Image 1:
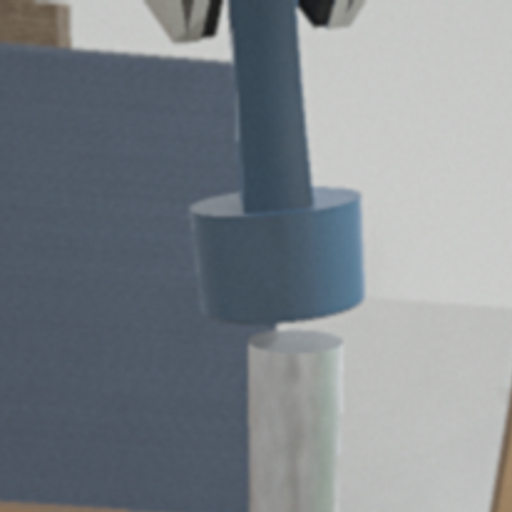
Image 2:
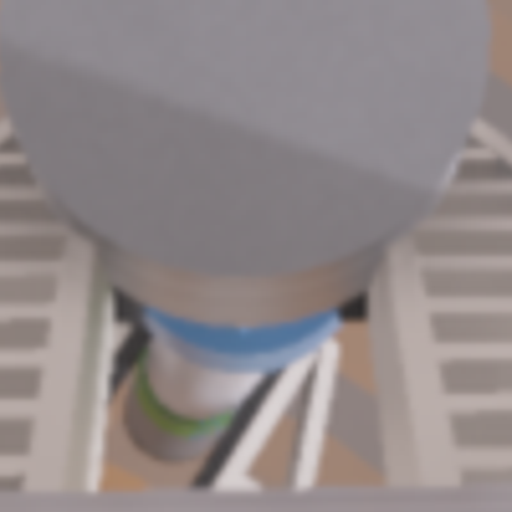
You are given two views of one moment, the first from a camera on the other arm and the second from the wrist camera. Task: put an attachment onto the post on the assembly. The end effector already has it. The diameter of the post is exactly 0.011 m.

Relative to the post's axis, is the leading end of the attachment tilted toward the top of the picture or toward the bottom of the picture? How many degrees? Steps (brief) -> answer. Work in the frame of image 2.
Leading end at [243, 255]
50 mm back along its center line: [243, 98]
If it were straight, that would be at [312, 122]
The difference has a component of 22.8 px toward the top of the picture
At about 16.91 px/mm, that's 22.8 / 16.91 = 1.3 mm
Its tail end leans asin(1.3 / 50) = 1° that way, so its leading end points toward the bottom of the picture
So: down, 1 degree
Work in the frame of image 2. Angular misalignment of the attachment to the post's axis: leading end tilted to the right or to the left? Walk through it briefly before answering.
Leading end at [243, 255]
50 mm back along its center line: [243, 98]
If it were straight, that would be at [312, 122]
The difference has a component of 68.7 px to the left
At about 17.26 px/mm, that's 68.7 / 17.26 = 4.0 mm
Its tail end leans asin(4.0 / 50) = 5° that way, so its leading end points to the right
So: right
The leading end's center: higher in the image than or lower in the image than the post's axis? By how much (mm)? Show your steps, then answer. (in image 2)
Leading end at [243, 255], post at [234, 304]
Gap along the axis ≈ 3.6 mm
Pushed straight on, it lands at [240, 262]
Its miss has a component of 41.5 px toward the top of the picture
Scale that way ≈ 12.21 px/mm
Offset = 41.5 / 12.21 = 3.4 mm
So: higher, 3.4 mm
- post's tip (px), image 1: [295, 341]
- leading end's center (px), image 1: [283, 303]
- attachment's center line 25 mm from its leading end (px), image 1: [264, 61]
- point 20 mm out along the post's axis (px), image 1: [297, 151]
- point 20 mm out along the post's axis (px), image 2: [255, 267]
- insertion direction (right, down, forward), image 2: [-0.10, 0.19, 0.98]
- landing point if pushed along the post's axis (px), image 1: [283, 334]
